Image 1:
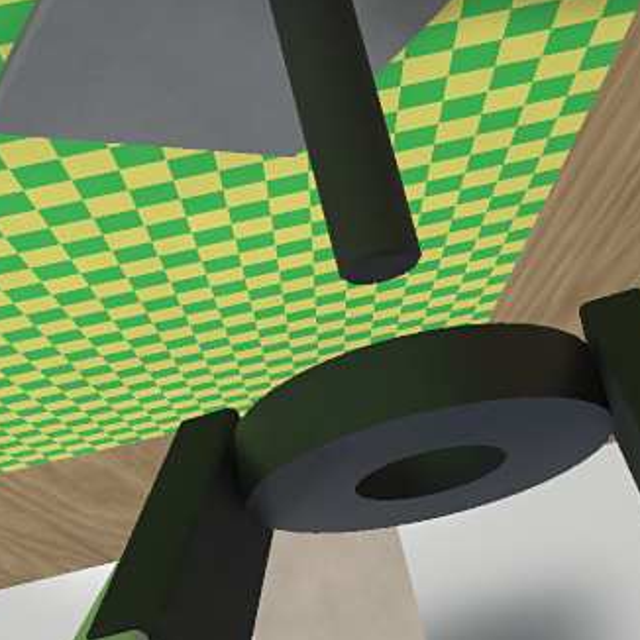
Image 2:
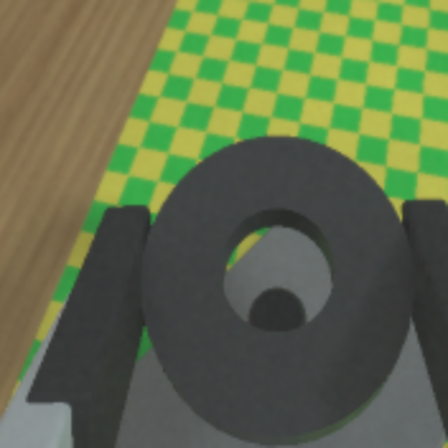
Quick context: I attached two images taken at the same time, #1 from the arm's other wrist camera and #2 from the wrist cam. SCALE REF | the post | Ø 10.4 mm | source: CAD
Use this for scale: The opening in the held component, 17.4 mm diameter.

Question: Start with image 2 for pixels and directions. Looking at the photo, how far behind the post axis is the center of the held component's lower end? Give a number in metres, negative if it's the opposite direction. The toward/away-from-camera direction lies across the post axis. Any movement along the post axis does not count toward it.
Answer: -0.002
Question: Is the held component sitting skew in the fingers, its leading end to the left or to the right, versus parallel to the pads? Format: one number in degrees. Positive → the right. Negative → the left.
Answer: 0
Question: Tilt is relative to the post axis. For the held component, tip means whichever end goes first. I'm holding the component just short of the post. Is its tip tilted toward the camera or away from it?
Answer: Away from the camera.
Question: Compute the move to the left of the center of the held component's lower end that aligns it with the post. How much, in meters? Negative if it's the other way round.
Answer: 0.000
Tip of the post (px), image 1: x=381, y=270
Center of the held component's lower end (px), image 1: x=414, y=406
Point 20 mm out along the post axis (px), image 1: x=423, y=428
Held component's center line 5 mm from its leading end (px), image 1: x=424, y=447
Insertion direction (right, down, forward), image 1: [-0.24, -0.95, 0.21]
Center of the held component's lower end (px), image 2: x=277, y=283
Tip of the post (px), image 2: x=277, y=316
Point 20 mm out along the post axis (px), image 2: x=276, y=261
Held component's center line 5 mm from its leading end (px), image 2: x=277, y=273
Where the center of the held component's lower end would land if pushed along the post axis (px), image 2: x=278, y=331
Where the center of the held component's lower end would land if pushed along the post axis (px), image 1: x=376, y=264
